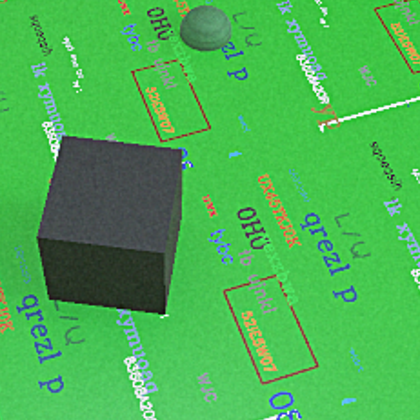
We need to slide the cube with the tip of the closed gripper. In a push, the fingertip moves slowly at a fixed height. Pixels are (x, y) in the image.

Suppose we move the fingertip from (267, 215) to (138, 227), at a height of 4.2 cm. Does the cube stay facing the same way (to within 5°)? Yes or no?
No
